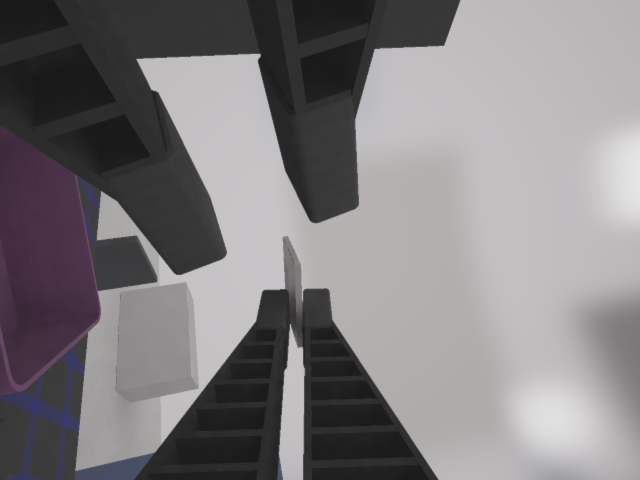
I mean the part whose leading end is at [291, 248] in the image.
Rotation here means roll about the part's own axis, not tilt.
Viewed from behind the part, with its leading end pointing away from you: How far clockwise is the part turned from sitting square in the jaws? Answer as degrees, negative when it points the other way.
+12

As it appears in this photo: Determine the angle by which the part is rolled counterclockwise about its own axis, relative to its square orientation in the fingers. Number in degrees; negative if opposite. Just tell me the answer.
+12
